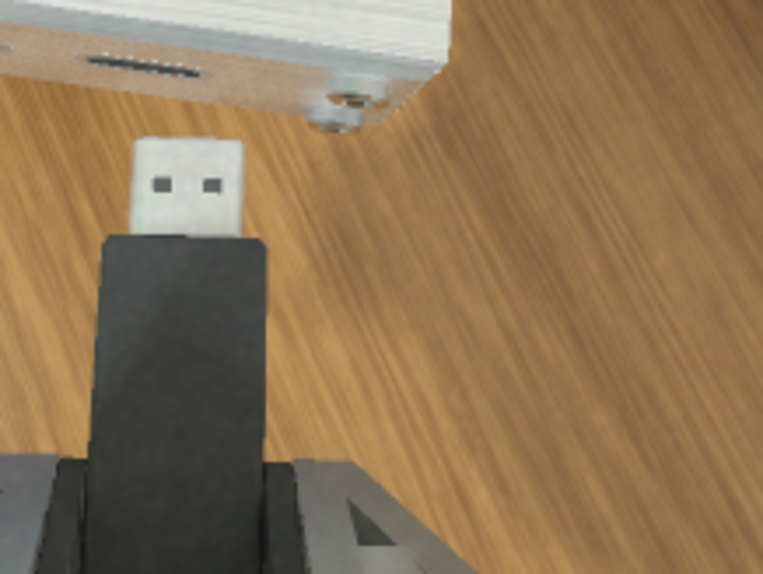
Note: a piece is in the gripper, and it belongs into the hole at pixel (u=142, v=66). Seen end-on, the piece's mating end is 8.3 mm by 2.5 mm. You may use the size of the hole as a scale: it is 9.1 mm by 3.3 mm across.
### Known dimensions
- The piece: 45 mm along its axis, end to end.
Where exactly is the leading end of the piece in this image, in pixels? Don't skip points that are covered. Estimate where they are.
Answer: (189, 141)
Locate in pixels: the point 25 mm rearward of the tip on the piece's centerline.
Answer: (173, 535)
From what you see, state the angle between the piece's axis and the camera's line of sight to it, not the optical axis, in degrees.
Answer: 78°
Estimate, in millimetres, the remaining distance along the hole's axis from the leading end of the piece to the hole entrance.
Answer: 6 mm
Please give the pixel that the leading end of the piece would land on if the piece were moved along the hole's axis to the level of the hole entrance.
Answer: (200, 63)
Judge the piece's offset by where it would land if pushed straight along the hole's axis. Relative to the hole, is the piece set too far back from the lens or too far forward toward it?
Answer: Too far forward toward the lens, 4 mm.
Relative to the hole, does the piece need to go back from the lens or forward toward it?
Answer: Back from the lens, 4 mm.
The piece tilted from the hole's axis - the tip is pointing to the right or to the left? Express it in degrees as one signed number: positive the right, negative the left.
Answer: -6
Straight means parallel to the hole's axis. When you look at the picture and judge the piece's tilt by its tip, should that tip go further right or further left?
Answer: The tip should go further right.
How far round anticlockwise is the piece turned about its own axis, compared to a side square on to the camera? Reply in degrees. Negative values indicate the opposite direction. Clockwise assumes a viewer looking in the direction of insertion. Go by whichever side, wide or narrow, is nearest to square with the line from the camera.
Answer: 0
